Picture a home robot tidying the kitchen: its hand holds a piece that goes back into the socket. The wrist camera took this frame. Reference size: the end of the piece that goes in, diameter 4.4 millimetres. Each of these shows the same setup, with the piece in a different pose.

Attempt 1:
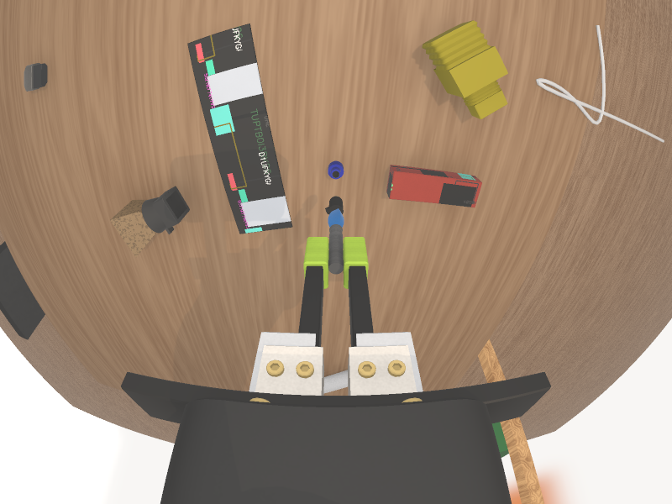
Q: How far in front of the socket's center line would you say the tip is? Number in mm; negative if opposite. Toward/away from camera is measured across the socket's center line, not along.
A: 0.2
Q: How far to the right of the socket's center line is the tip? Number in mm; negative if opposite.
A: 0.0
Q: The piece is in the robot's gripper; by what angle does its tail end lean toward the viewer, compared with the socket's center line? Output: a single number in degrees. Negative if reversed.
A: 0
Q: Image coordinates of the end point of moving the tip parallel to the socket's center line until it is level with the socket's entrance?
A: [335, 174]
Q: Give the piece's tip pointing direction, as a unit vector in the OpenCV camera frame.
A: [0.00, -0.58, 0.81]

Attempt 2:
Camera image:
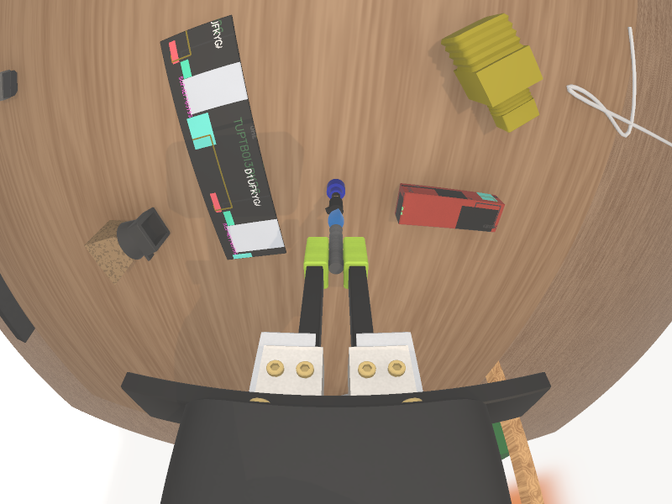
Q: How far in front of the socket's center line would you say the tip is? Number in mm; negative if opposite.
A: 0.0
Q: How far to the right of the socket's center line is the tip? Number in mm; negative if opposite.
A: 0.0
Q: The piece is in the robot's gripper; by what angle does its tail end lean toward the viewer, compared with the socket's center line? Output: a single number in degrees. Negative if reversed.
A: 0
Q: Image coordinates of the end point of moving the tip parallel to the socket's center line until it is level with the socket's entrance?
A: [335, 196]
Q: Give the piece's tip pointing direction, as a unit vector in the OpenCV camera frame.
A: [0.00, -0.58, 0.81]

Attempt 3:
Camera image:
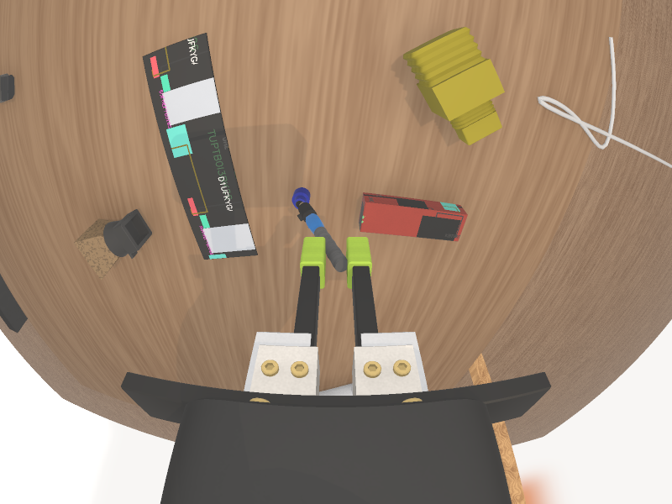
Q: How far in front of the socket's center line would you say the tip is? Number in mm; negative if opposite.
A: 7.2
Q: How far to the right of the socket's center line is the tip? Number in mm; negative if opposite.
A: 2.0
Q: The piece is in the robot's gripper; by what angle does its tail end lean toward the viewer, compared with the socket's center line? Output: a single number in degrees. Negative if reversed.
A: 9
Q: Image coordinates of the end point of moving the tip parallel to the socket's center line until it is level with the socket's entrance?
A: [304, 195]
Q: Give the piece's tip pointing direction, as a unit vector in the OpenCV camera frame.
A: [-0.34, -0.50, 0.80]
